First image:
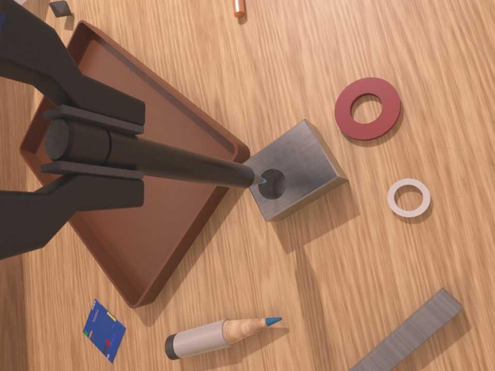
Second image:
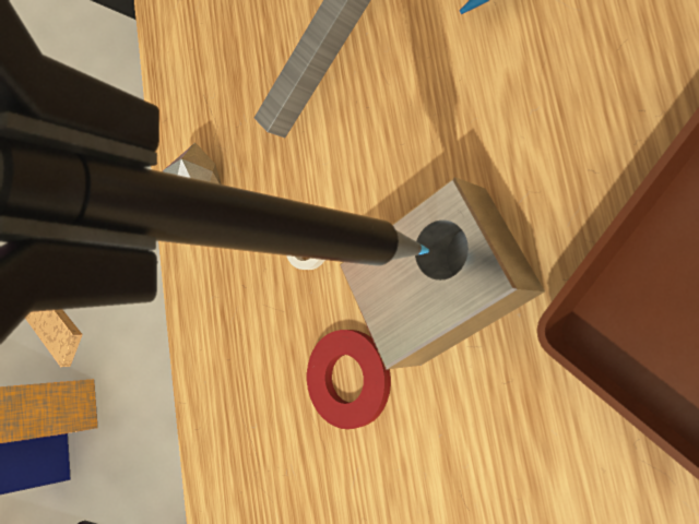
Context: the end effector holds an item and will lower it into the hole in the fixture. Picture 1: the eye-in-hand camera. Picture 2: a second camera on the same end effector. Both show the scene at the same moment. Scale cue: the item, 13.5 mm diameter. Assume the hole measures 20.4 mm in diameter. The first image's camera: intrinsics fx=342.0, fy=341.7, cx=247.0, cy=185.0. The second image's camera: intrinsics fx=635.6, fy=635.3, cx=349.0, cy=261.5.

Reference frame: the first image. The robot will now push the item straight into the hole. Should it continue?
Yes. It's lined up and straight, so slide it straight in.
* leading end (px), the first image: x=265, y=181
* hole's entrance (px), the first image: x=271, y=184
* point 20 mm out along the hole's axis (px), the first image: x=257, y=181
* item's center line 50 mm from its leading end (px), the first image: x=221, y=172
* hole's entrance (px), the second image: x=440, y=250
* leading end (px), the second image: x=427, y=250
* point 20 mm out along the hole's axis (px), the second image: x=409, y=244
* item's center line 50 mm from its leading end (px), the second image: x=330, y=234
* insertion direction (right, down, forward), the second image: [0.60, 0.07, 0.79]
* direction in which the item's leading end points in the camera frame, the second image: [0.60, 0.07, 0.80]
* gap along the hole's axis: 9 mm
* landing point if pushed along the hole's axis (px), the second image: x=440, y=252
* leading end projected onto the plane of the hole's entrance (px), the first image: x=271, y=182
